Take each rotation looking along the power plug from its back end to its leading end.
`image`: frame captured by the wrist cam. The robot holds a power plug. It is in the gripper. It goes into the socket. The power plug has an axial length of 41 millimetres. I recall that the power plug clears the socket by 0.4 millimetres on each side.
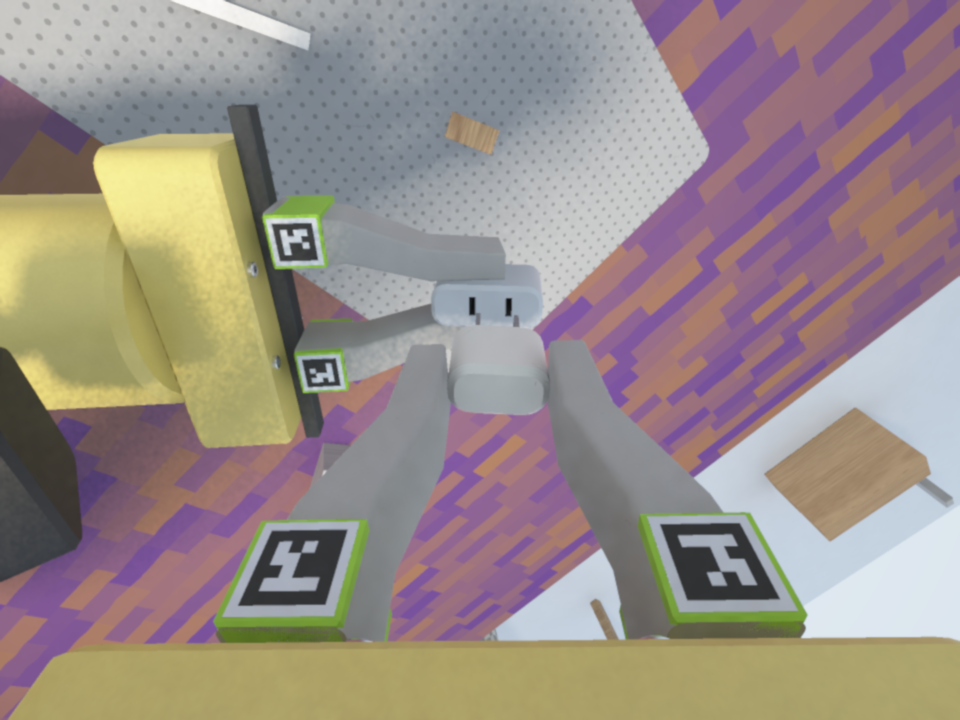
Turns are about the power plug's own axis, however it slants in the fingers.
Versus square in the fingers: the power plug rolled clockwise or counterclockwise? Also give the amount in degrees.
5° clockwise
